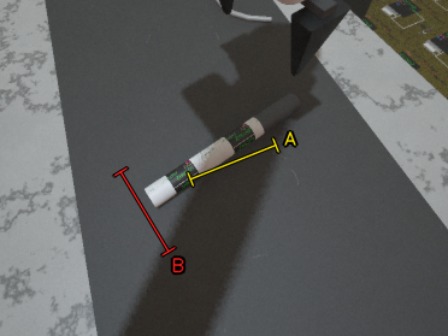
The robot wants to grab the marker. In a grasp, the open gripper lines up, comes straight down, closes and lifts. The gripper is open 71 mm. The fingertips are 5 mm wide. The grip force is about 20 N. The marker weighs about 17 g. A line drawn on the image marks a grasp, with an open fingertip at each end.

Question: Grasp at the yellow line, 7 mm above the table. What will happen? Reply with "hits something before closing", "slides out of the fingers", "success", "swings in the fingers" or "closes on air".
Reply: hits something before closing
